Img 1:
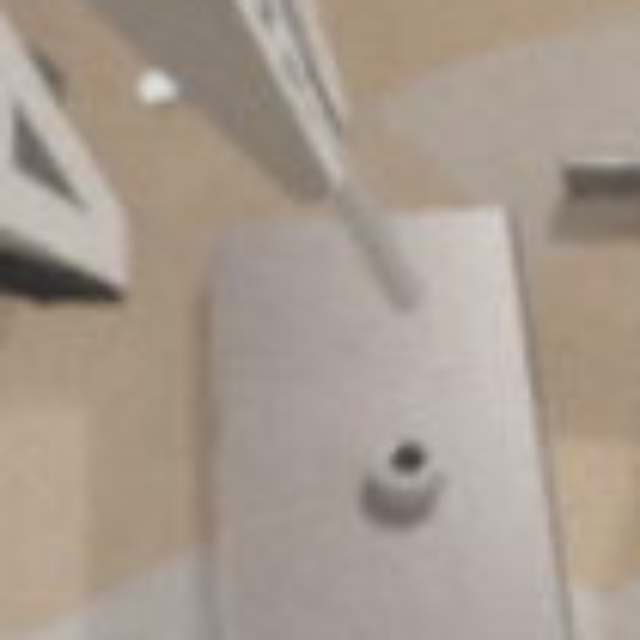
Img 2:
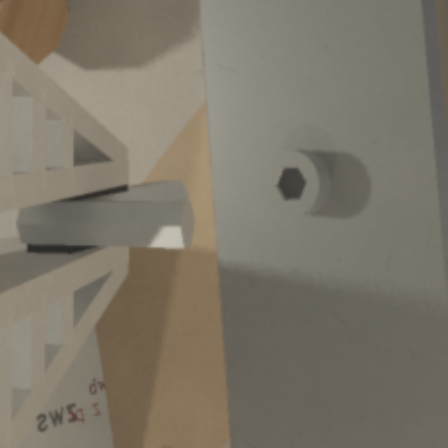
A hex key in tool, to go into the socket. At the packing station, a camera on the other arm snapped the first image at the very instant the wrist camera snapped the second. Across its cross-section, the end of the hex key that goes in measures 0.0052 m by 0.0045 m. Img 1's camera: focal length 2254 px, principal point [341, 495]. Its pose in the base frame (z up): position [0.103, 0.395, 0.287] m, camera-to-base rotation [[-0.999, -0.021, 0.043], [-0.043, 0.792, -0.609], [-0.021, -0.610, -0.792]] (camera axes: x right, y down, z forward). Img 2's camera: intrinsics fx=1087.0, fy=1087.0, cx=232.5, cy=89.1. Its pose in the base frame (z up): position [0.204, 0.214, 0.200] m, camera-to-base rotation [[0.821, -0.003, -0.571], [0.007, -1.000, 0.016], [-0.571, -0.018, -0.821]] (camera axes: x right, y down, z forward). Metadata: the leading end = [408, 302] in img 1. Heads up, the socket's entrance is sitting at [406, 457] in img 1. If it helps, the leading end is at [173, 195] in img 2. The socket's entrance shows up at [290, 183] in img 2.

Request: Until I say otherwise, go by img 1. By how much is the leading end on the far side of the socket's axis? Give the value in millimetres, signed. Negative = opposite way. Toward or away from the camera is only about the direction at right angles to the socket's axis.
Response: 0.1

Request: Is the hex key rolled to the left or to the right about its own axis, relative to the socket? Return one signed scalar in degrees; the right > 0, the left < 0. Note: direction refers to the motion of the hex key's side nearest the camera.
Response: -4.8

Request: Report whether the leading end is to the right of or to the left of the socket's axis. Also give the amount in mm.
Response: 0.2 mm right
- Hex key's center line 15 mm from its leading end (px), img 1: [365, 225]
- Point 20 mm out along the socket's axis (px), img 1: [406, 363]
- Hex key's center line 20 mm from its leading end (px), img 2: [125, 205]
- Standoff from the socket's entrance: 31.9 mm
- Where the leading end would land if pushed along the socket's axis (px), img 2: [289, 183]
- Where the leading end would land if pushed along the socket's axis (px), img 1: [407, 457]

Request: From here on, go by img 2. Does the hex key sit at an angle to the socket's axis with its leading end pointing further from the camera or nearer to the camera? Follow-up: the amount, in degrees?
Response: 20.4° further

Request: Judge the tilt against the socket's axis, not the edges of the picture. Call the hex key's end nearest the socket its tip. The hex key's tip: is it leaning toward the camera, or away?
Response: away
